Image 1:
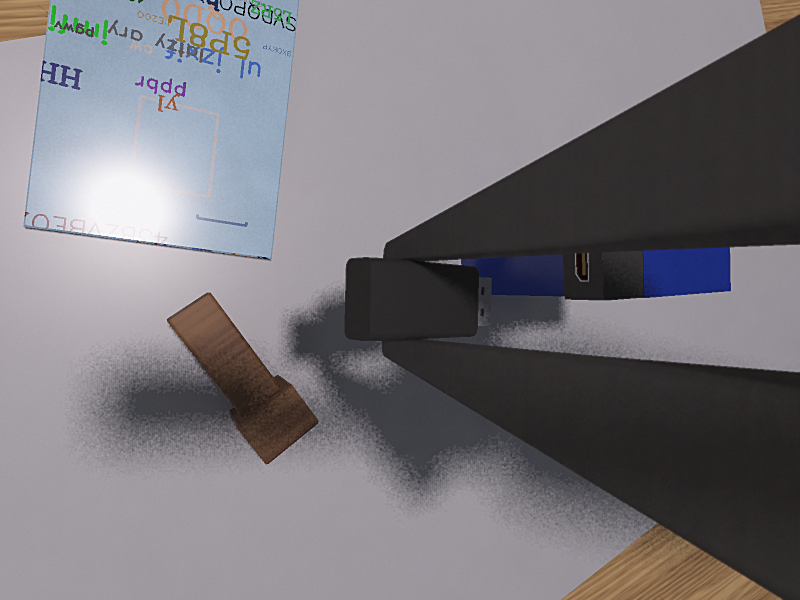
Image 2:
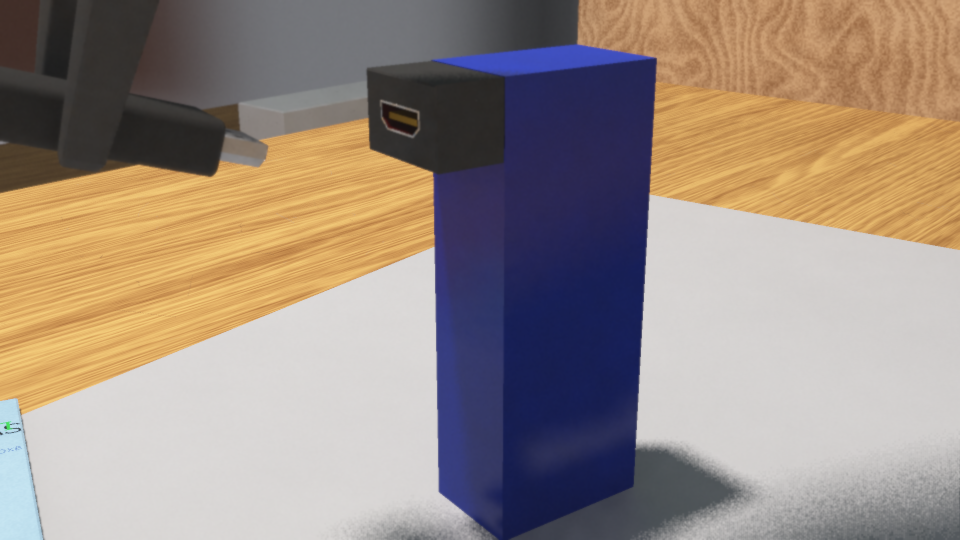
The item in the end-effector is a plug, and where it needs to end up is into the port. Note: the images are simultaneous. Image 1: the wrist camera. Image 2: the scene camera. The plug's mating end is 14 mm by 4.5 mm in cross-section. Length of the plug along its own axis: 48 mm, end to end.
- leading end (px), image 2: (253, 150)
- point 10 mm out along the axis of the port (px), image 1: (557, 258)
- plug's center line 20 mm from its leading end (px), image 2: (143, 129)
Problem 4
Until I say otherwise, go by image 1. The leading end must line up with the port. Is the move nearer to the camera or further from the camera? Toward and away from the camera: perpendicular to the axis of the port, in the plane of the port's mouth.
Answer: further
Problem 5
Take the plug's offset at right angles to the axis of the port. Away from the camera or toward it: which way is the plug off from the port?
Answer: toward
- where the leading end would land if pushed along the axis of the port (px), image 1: (585, 294)
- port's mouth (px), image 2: (399, 119)
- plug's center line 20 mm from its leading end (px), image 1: (438, 300)
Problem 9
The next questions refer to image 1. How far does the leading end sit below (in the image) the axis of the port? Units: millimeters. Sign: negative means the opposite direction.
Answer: 12
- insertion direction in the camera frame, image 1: [0.91, -0.06, 0.41]
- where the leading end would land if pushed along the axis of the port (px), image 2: (430, 124)
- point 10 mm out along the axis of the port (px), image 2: (358, 125)
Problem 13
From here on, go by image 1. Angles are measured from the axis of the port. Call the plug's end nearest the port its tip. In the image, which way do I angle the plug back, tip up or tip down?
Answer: Tip up
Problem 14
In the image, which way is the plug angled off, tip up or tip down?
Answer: Tip down
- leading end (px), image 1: (485, 301)
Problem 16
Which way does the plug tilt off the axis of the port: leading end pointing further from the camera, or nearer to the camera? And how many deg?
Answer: 18° further
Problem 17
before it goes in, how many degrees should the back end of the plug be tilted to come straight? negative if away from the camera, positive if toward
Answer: -18°
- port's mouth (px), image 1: (581, 257)
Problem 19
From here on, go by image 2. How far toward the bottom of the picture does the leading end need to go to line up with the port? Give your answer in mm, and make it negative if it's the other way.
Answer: -2
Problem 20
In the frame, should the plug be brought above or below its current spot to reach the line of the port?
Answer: Above
